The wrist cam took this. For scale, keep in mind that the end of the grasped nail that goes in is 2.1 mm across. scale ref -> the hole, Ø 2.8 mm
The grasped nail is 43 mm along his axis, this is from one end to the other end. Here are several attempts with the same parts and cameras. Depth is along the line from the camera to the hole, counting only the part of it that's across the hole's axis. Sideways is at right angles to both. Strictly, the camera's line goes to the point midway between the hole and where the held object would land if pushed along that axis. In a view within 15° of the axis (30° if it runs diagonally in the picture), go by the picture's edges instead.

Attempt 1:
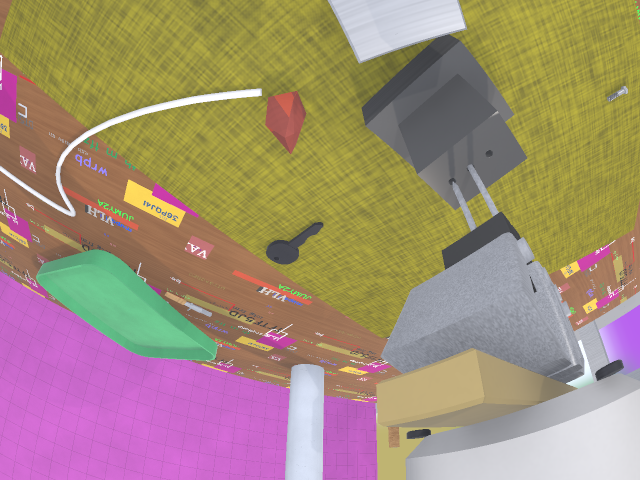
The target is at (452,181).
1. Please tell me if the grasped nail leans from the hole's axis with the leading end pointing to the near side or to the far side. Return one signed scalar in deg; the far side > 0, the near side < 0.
0
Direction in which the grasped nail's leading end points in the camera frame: [0.03, -0.74, 0.67]

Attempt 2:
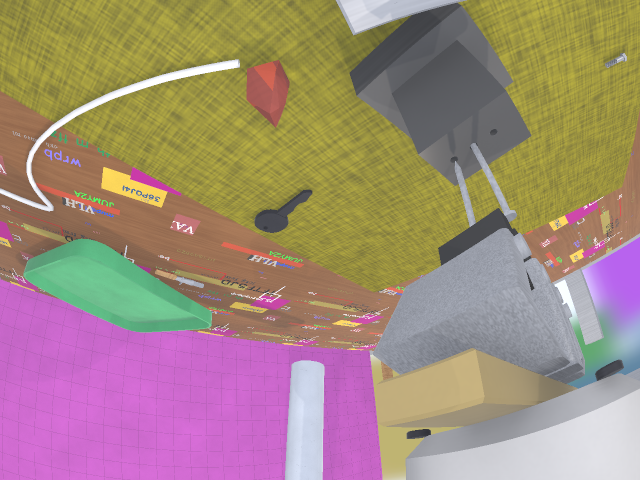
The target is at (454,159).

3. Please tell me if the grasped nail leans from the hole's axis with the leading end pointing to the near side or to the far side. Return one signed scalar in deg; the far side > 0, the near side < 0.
-2

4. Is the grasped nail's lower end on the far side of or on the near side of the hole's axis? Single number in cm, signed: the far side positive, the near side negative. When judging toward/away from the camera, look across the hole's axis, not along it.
-0.09
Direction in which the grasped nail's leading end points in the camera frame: [0.01, -0.90, 0.44]

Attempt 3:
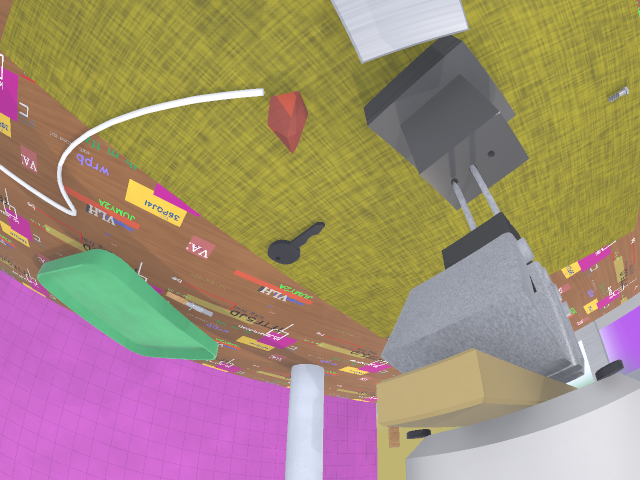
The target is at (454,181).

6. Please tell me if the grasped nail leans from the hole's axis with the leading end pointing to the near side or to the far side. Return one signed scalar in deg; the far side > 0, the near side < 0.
0

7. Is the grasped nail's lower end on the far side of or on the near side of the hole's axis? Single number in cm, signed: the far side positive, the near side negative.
-0.02
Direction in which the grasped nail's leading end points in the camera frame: [0.04, -0.74, 0.67]

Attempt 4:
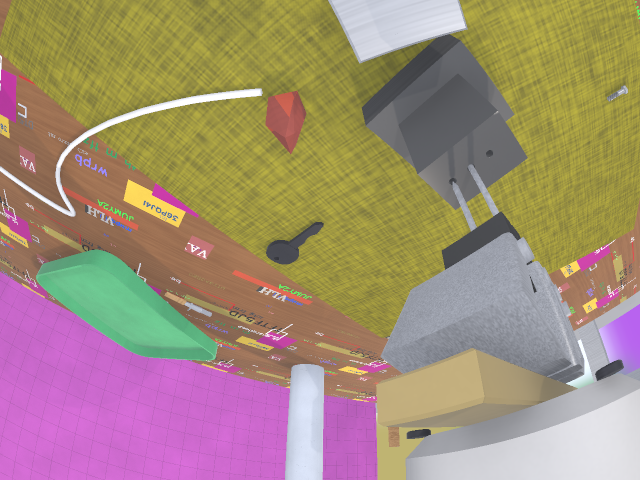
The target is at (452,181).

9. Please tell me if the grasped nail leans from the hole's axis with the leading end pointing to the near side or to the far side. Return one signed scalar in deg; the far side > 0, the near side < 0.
0

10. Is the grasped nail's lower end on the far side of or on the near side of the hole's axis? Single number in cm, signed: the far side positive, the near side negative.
0.00
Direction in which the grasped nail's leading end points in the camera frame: [0.03, -0.74, 0.67]

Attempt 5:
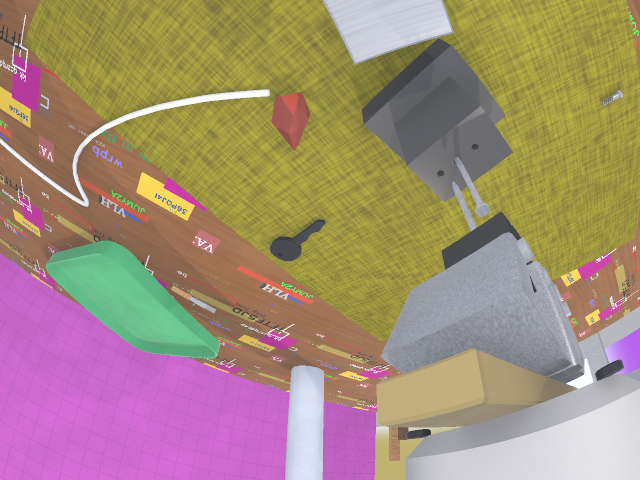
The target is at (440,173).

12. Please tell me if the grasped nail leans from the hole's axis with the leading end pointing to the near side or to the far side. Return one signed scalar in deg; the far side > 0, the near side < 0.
-4

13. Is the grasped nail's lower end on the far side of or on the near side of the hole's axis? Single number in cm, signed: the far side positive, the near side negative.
-0.09
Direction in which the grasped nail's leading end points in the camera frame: [0.03, -0.74, 0.67]

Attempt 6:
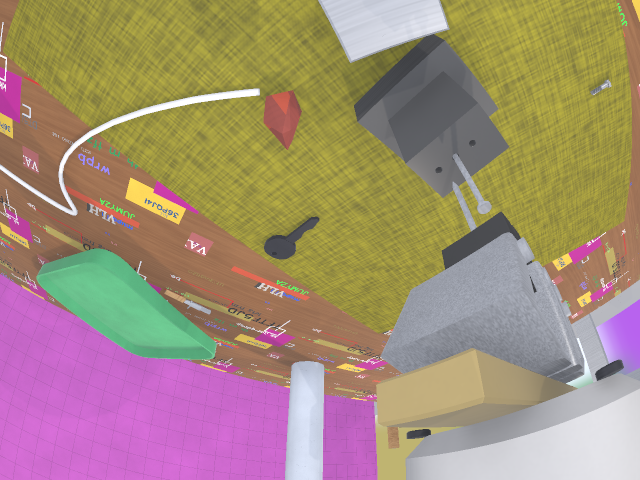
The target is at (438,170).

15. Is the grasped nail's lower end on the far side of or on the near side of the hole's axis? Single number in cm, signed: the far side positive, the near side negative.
-0.06
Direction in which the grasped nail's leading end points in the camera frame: [0.03, -0.74, 0.67]

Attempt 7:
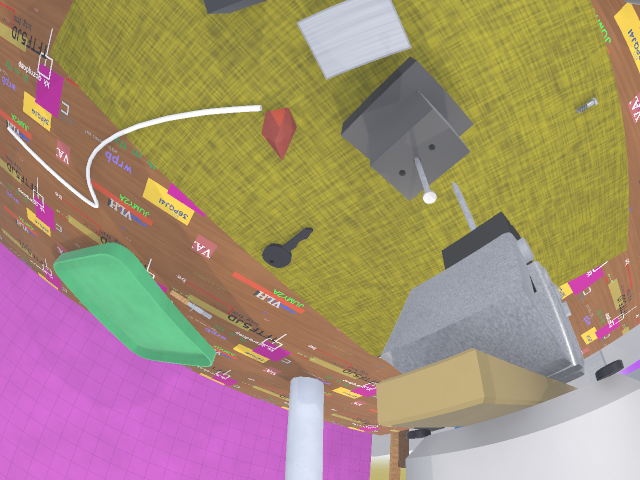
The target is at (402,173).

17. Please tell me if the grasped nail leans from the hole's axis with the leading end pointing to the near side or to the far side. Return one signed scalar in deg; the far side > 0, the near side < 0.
-9

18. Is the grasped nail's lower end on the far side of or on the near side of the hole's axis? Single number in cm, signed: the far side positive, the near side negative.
-0.12
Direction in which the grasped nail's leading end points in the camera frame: [0.03, -0.74, 0.67]

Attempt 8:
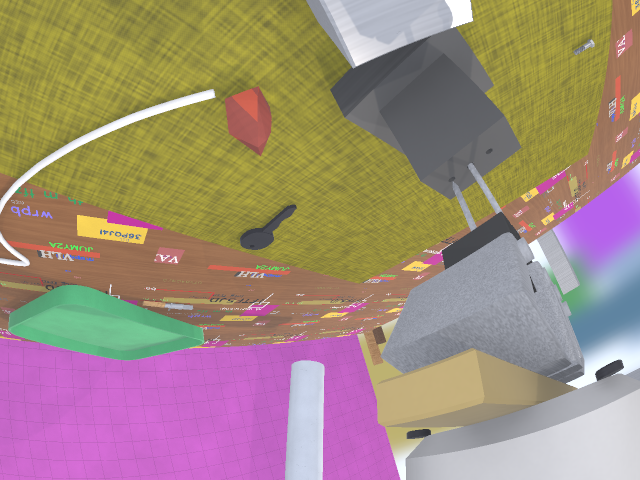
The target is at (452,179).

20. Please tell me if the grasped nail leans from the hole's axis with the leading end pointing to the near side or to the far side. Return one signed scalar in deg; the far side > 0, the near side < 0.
21

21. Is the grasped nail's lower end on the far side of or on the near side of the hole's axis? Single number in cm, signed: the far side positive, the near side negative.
0.13
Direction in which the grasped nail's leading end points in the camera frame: [0.03, -0.74, 0.67]
